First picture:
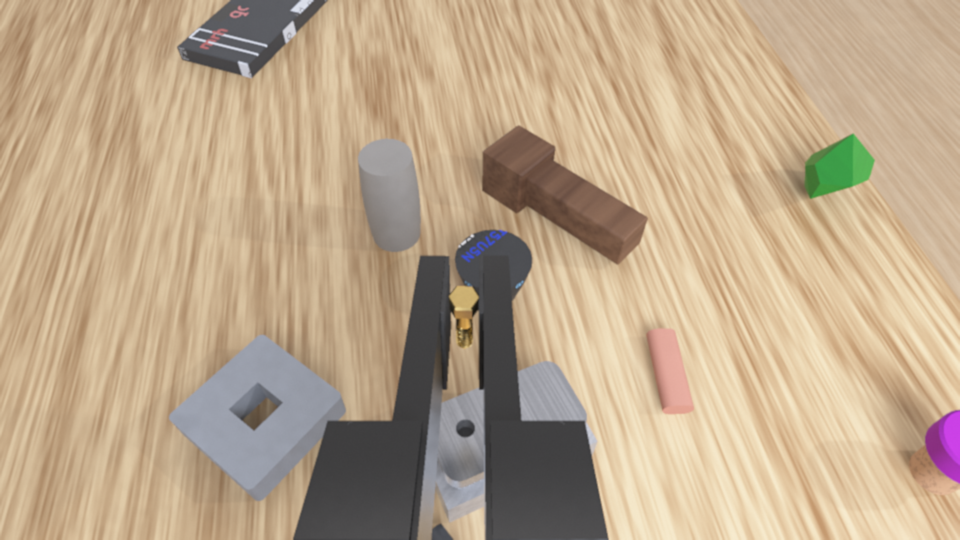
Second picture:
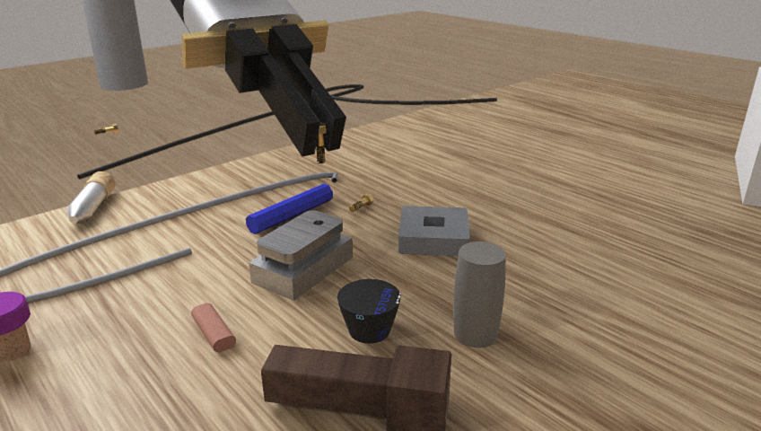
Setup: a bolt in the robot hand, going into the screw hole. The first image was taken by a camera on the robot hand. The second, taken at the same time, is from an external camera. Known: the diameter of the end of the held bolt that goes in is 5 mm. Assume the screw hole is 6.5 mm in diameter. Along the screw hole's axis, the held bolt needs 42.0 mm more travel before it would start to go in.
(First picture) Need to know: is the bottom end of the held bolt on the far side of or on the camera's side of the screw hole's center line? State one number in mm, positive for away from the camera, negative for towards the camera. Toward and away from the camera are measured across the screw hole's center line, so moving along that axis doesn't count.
8.4

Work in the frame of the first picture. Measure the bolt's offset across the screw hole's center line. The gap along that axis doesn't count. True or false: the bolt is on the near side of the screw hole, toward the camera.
False

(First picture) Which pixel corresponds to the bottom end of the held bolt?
[464, 341]

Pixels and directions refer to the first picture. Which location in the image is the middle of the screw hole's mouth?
[465, 428]

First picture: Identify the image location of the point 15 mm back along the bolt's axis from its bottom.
[464, 312]

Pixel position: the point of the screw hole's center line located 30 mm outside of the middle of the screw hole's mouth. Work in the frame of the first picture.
[464, 386]

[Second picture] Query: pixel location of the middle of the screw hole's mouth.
[318, 222]

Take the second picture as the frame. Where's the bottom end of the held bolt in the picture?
[321, 162]

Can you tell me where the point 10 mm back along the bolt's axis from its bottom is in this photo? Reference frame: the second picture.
[320, 145]

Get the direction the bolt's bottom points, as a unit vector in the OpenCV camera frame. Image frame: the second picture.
[0.01, 0.89, 0.45]

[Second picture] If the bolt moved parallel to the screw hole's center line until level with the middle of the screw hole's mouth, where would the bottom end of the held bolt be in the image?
[324, 228]

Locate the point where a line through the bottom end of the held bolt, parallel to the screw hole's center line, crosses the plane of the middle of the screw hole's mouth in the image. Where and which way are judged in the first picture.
[466, 405]

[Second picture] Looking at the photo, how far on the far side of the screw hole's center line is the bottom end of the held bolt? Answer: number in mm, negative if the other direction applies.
-7.6

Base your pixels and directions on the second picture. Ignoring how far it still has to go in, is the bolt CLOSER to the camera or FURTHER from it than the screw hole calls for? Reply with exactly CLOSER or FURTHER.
CLOSER
